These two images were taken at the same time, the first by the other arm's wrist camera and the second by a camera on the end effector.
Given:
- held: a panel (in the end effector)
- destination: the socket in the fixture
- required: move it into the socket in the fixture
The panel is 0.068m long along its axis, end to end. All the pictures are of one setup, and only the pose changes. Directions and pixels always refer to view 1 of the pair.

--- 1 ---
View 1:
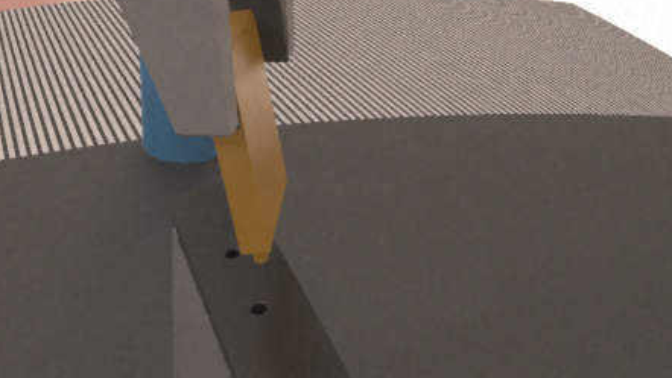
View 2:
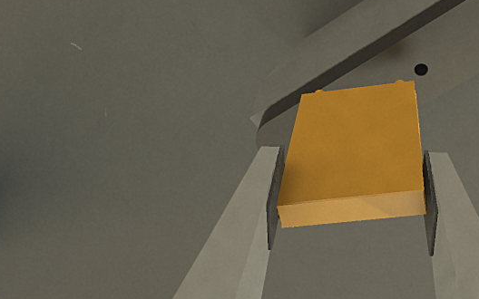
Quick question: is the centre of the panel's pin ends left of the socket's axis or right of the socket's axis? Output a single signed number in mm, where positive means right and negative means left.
10.3
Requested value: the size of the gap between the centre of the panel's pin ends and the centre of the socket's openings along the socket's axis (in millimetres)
11.6

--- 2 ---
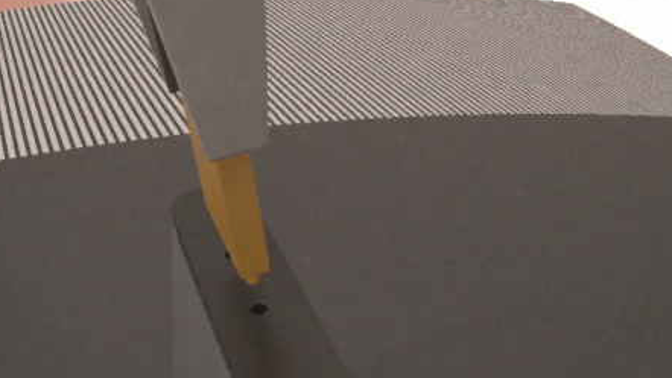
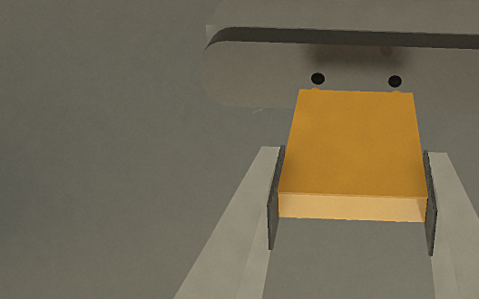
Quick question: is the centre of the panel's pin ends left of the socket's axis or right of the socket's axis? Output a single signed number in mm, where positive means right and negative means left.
0.0
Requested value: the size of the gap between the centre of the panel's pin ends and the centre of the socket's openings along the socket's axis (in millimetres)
11.0
